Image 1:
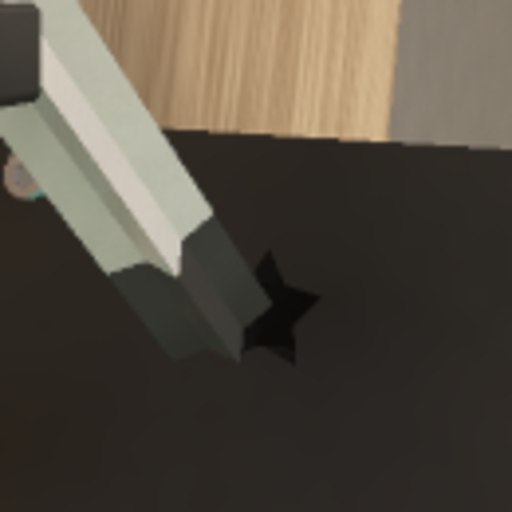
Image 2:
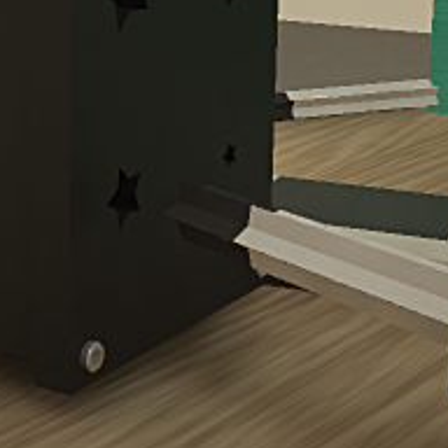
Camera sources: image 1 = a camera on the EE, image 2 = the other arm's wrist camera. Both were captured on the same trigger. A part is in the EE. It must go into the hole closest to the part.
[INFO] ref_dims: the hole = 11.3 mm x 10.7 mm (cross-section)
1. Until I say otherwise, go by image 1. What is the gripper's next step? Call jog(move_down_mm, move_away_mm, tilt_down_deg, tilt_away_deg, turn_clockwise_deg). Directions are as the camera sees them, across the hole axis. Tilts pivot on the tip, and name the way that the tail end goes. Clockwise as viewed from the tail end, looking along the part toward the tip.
jog(-1.1, -0.3, 23, 0, 2)
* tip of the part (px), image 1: x=214, y=318
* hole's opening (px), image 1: x=263, y=310
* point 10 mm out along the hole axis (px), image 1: x=226, y=306
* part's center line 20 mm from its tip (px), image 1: x=144, y=217
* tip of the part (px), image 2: x=189, y=208
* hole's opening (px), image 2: x=125, y=197
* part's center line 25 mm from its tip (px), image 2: x=290, y=245
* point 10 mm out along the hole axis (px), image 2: x=175, y=206
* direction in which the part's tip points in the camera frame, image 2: [-0.49, -0.19, 0.85]
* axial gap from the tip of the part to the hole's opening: 11.9 mm
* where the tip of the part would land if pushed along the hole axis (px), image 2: x=128, y=197
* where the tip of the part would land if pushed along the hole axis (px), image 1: x=259, y=322
